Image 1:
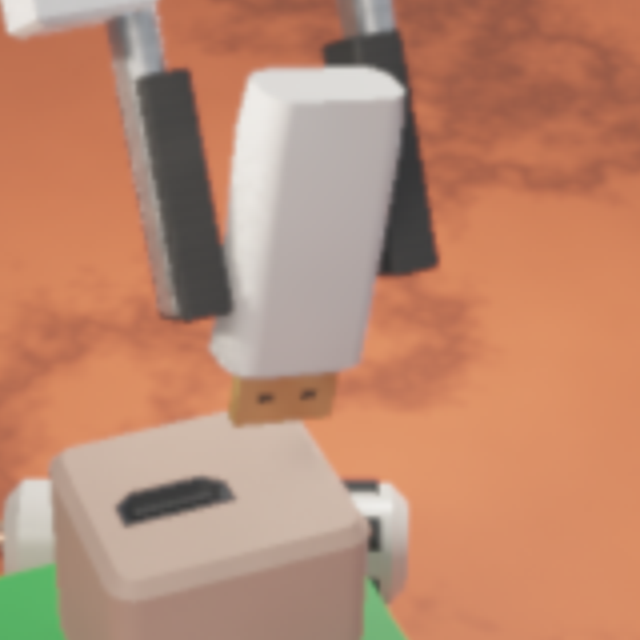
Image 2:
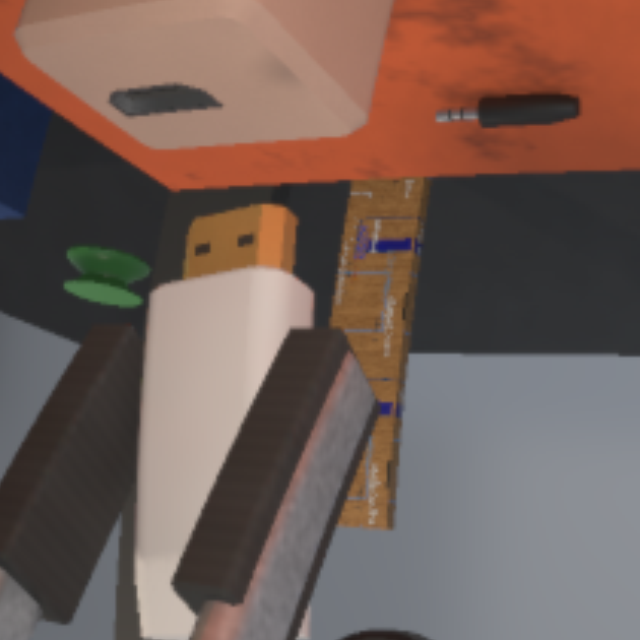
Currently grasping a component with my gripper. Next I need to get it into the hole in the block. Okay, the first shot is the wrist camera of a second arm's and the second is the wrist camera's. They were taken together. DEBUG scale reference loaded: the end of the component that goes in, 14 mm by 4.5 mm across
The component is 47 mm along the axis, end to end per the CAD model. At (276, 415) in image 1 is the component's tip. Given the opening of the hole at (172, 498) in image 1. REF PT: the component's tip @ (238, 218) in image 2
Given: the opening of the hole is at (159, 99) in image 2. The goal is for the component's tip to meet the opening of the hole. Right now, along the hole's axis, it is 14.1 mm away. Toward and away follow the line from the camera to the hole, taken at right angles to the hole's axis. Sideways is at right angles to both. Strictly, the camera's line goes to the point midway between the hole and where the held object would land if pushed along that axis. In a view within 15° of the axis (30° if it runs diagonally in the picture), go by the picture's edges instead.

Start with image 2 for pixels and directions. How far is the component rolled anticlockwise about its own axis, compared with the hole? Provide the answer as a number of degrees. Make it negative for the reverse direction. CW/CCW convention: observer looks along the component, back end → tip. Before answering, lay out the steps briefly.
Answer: Across its tip, its midline runs from (191, 228) to (287, 207)
Matched to the hole, that would run from (191, 228) to (287, 207)
So it's rolled about 0°
Final answer: 0
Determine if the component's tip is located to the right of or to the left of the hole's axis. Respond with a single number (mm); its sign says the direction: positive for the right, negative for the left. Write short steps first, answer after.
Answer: Tip at (238, 218), hole at (159, 99)
Gap along the axis ≈ 14.1 mm
Pushed straight in, it lands at (261, 107)
Its miss has a component of 101.4 px to the right
Scale that way ≈ 7.79 px/mm
Offset = 101.4 / 7.79 = 13.0 mm
Final answer: 13.0
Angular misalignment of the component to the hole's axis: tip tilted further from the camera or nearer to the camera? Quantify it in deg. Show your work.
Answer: If it were straight, the component would be seen about 73° from end-on
It's seen about 64° from end-on
Its back end leans 73 - 64 = 9° nearer to the camera, so its tip points further from the camera
Final answer: 9° further
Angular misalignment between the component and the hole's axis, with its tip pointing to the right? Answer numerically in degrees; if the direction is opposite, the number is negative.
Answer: -4
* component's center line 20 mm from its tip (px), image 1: (297, 281)
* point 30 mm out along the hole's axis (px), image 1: (169, 319)
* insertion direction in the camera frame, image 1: [0.01, 0.79, 0.62]
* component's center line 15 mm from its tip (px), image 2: (227, 342)
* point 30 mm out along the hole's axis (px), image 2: (107, 343)
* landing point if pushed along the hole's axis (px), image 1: (275, 496)
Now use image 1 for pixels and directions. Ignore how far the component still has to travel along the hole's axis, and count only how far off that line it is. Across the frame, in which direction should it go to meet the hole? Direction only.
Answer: left
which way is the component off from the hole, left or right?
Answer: right
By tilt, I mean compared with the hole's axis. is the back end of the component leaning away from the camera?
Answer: yes
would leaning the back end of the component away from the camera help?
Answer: no
